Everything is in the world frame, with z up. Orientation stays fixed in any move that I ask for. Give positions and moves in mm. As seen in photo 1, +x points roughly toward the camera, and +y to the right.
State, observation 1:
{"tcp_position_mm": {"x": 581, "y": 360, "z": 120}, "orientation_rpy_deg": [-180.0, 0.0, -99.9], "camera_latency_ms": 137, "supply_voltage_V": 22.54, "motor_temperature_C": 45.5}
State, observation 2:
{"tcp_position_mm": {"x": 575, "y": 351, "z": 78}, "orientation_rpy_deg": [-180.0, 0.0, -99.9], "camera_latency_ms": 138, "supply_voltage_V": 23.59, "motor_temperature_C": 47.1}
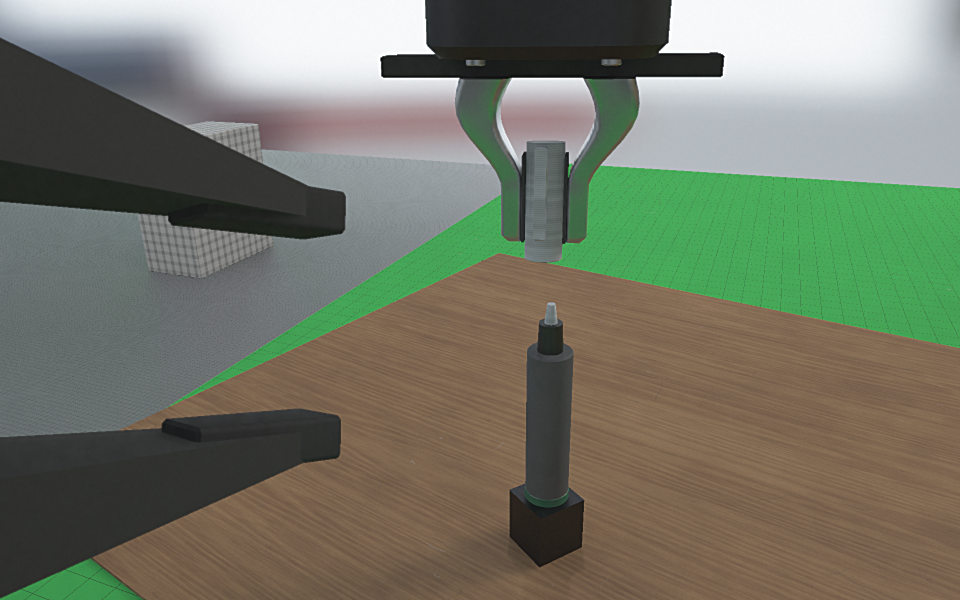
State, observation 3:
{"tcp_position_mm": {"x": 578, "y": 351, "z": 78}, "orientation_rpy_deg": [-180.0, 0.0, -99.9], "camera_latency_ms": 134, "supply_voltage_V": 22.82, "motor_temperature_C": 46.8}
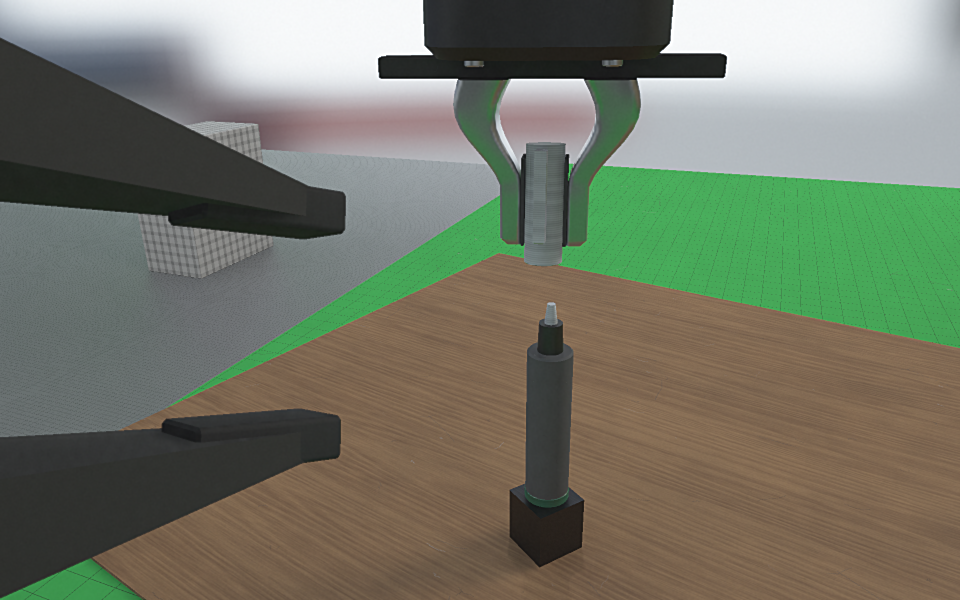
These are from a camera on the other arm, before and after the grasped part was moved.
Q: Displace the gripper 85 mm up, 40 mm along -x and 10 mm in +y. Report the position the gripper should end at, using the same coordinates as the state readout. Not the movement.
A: {"x": 538, "y": 361, "z": 163}

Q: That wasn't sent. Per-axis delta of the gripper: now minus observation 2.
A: {"x": 3, "y": 0, "z": 0}
